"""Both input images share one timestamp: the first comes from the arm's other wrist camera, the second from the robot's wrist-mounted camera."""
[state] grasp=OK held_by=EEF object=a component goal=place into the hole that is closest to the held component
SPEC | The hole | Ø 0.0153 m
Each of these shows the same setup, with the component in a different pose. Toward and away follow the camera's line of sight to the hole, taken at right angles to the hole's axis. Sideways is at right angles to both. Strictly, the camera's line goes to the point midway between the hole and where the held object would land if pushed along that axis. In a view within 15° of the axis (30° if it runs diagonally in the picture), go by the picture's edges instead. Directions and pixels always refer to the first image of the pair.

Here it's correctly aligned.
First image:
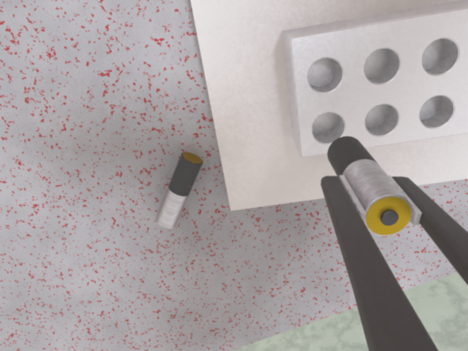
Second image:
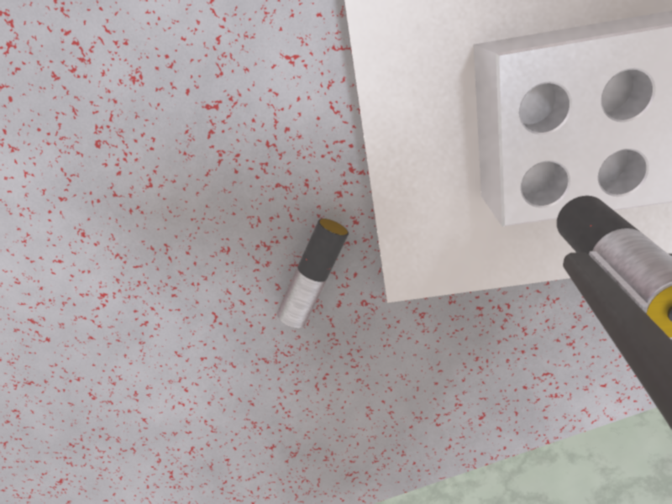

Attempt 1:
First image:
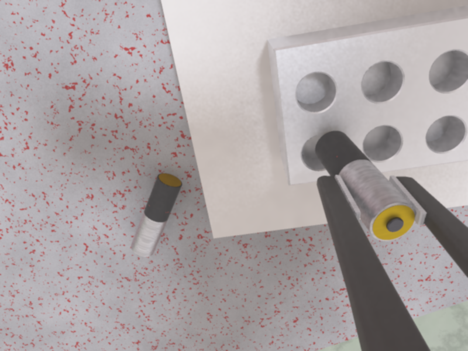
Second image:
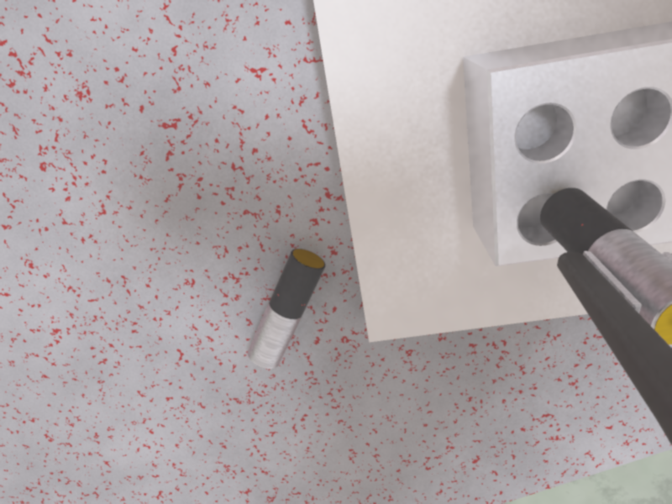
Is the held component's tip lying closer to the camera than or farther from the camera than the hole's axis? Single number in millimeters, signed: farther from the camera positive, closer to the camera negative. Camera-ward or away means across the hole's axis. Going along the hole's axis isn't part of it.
-1
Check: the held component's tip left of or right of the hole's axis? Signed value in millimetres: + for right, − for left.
+5
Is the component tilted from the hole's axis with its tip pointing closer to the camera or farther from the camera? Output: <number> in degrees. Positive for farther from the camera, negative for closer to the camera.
-9.9
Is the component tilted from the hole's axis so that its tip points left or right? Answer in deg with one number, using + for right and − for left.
-4.3
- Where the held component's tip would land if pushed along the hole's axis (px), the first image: [330, 144]
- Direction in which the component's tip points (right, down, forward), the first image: [-0.14, -0.52, 0.84]

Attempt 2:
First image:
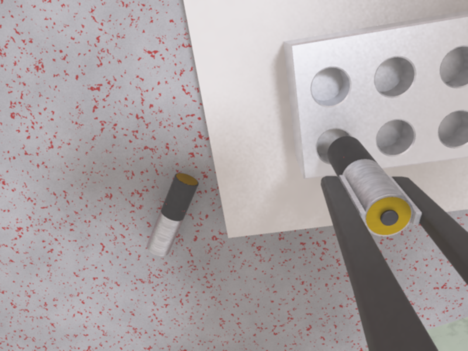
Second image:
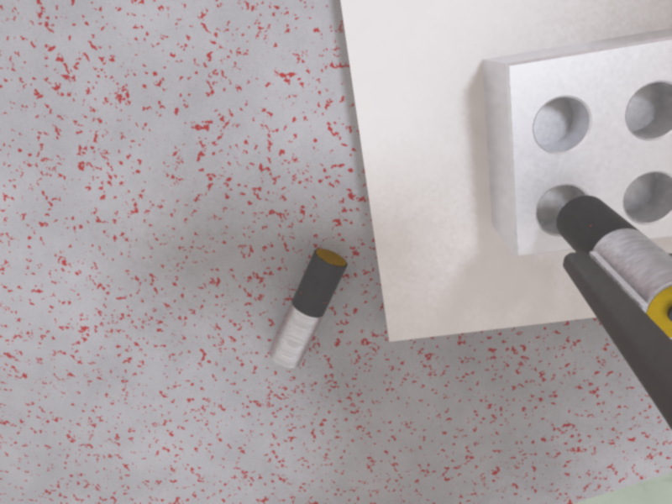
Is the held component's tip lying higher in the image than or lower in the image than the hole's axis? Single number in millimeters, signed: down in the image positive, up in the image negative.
0
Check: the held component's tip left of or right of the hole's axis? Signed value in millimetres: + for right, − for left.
+2
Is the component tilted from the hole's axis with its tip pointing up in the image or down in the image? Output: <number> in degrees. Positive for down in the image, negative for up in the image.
-4.1
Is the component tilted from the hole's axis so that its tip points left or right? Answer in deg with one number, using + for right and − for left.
-1.8
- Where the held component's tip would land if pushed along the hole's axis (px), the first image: [340, 146]
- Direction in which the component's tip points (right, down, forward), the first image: [0.01, -0.43, 0.90]

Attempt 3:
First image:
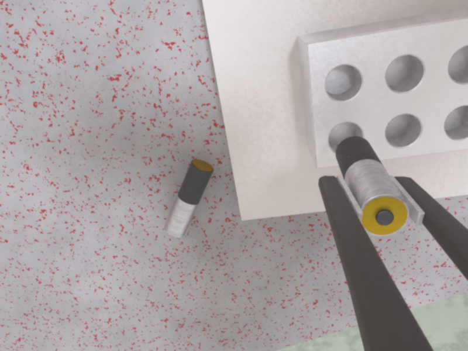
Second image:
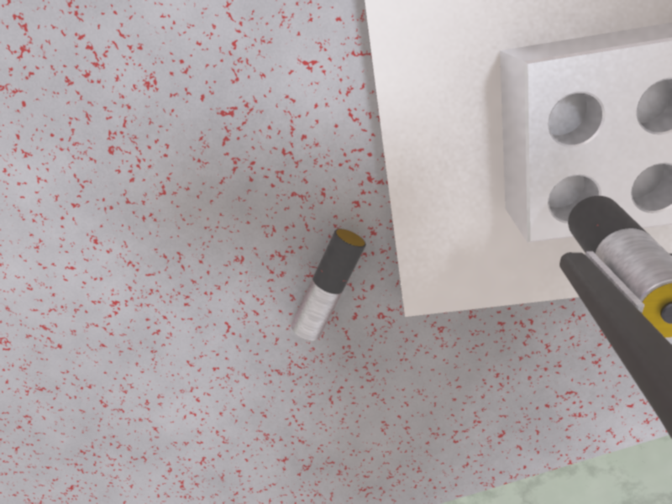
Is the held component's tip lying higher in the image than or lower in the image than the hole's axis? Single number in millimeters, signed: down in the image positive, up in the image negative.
-1
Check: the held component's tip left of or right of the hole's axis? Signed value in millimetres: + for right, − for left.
-1
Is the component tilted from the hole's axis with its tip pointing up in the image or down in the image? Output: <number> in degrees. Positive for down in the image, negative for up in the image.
0.0
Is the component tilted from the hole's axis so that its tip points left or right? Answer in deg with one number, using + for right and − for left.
+3.4
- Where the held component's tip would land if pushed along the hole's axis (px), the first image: [343, 136]
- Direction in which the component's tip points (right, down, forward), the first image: [0.11, -0.43, 0.90]

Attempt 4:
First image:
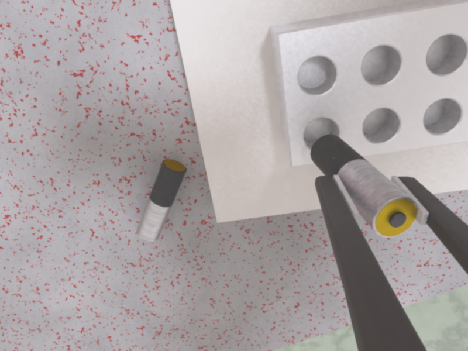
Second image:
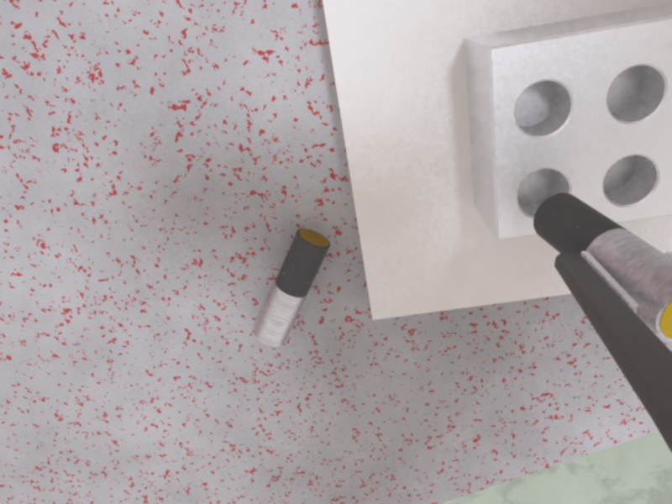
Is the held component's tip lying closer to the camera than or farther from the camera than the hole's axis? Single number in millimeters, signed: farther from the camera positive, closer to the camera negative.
+2
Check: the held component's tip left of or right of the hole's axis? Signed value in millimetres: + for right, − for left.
-1
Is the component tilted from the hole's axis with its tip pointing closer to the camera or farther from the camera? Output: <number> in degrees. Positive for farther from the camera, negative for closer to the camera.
-8.3
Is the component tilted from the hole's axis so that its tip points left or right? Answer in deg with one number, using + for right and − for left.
-8.5
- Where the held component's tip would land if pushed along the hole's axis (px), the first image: [321, 140]
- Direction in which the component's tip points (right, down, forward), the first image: [-0.19, -0.46, 0.87]
